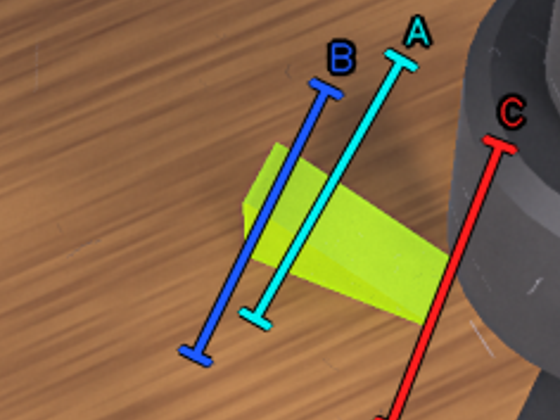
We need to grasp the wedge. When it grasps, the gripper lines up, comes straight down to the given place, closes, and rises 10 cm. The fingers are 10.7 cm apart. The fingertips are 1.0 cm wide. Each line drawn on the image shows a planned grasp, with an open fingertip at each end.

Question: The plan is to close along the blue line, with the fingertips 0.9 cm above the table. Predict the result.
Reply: It's held firmly, and lifts cleanly.
